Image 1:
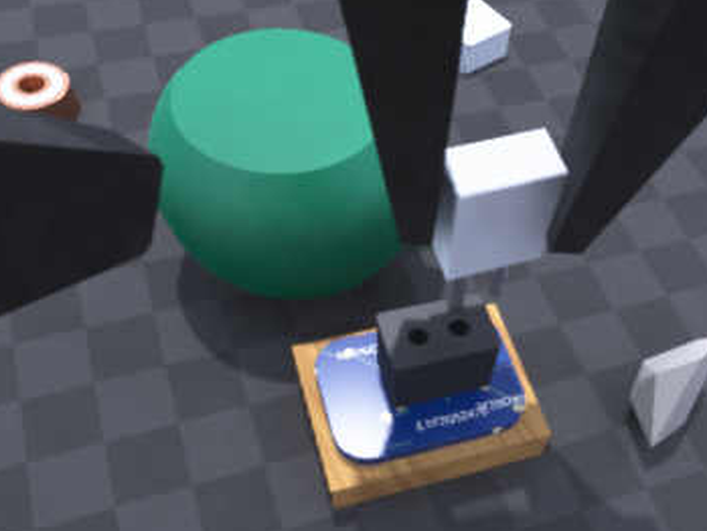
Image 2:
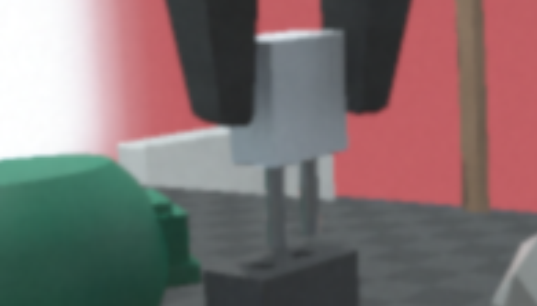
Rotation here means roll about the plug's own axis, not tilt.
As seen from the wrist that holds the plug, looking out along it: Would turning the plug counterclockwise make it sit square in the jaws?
no

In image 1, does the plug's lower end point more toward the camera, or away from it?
away

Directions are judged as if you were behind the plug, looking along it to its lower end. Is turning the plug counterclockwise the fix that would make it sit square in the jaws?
no

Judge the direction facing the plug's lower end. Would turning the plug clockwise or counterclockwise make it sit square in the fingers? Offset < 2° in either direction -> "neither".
counterclockwise
